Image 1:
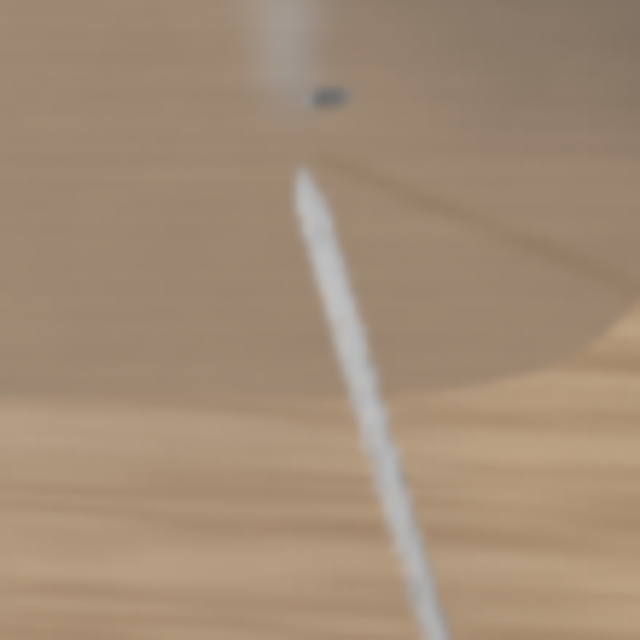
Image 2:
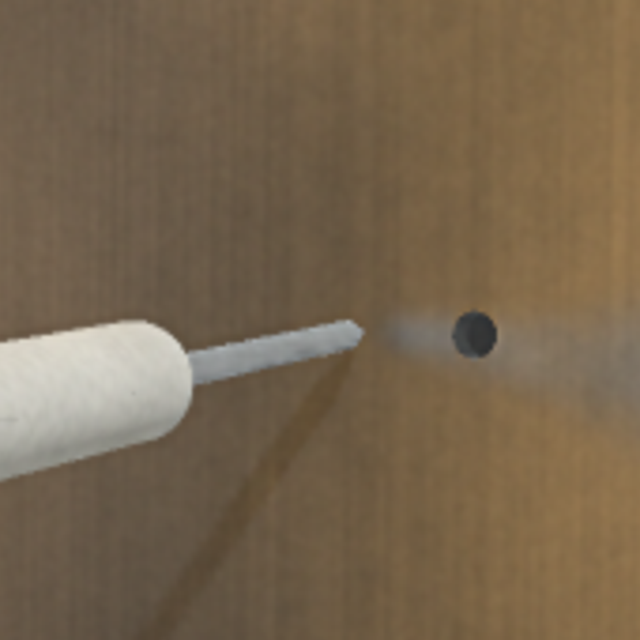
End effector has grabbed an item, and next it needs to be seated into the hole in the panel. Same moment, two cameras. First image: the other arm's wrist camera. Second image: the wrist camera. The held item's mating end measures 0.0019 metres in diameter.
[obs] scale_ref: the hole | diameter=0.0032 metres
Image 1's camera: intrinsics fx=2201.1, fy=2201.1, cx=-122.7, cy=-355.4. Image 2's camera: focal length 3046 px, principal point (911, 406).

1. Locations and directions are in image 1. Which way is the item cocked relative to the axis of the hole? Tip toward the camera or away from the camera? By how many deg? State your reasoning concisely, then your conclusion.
If it were straight, the item would be seen about 68° from end-on
It's seen about 63° from end-on
Its back end leans 68 - 63 = 5° toward the camera, so its tip points away from the camera
Final answer: 5° away
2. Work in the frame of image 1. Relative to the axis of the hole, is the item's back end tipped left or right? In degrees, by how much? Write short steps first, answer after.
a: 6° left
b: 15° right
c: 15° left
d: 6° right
Tip at (300, 167)
20 mm back along its center line: (382, 454)
If it were straight, that would be at (349, 468)
The difference has a component of 35.1 px right
At about 16.26 px/mm, that's 35.1 / 16.26 = 2.2 mm
Its back end leans asin(2.2 / 20) = 6° that way, so its tip points left
Final answer: d
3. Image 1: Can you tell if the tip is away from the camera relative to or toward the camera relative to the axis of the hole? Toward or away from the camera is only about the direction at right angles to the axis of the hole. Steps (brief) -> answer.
Image 1: tip at (300, 167), hole at (328, 98)
Image 2: tip at (361, 331), hole at (474, 335)
Let g be the gap along the axis, d the offset away from image 1's camera, and s the offset to the right in image 1
s ≈ -2.6 mm
In image 1 it looks 4.3 mm out along the axis: 0.91 g + 0.41 d = 4.3
In image 2 it looks 7.6 mm out along the axis: 0.39 g + 0.87 d - 0.3 s = 7.6
Solving: g = 1.5 mm, d = 7.2 mm
Final answer: Away
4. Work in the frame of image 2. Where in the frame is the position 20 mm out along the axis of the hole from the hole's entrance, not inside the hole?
(345, 333)
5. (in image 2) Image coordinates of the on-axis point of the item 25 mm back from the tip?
(224, 361)
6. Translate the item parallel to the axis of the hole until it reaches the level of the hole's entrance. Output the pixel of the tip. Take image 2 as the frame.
(371, 332)
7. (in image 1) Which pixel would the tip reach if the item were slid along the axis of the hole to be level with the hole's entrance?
(297, 146)
